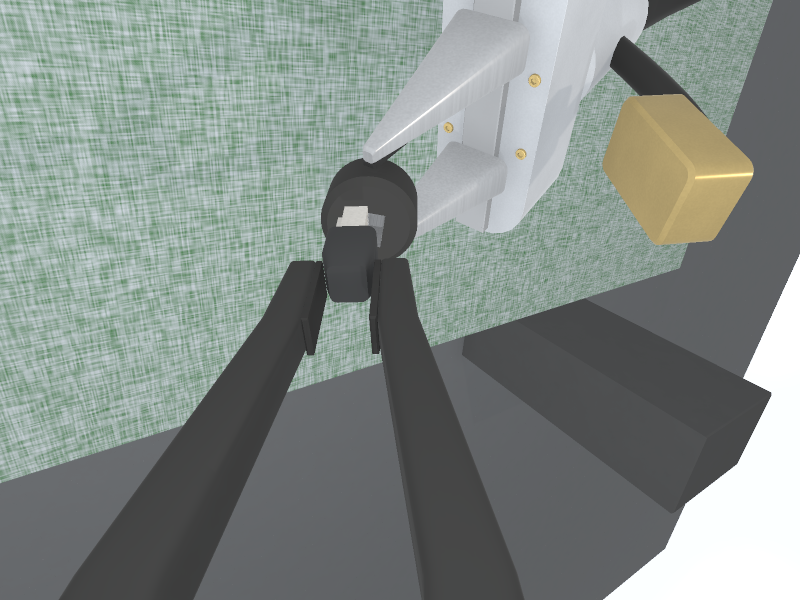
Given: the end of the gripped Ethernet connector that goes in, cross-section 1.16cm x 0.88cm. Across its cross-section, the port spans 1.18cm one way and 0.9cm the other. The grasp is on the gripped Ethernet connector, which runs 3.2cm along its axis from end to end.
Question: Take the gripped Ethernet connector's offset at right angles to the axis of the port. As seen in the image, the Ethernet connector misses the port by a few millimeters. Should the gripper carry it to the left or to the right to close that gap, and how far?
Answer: To the right, 4.8 mm
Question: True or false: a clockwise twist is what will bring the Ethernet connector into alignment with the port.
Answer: True
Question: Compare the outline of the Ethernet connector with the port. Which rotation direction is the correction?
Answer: Clockwise
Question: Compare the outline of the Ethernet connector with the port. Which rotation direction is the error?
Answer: Counterclockwise
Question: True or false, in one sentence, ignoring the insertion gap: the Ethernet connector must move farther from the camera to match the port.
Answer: True, it must move farther from the camera.
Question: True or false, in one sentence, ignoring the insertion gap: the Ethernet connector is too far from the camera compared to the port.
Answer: False, it is not too far from the camera.
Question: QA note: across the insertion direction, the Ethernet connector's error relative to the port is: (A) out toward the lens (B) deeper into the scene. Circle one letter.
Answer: A
